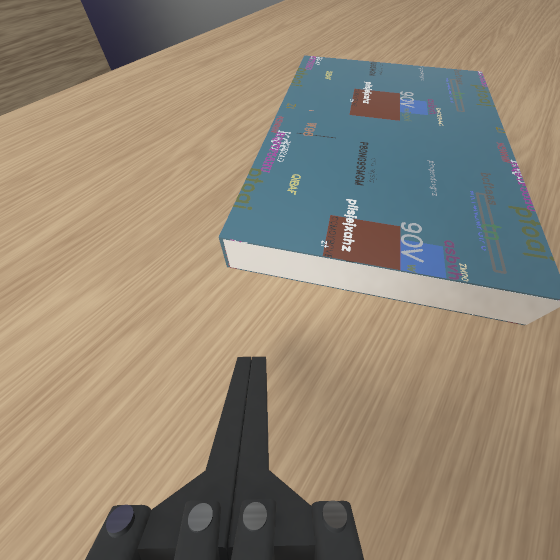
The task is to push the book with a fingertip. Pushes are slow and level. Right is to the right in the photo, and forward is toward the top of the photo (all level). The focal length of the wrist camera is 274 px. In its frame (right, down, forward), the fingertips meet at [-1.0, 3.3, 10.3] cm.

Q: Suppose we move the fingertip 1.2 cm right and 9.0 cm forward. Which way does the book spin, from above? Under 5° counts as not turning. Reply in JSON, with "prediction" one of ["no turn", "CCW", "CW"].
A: {"prediction": "CW"}

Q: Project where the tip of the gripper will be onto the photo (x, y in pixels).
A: [283, 202]
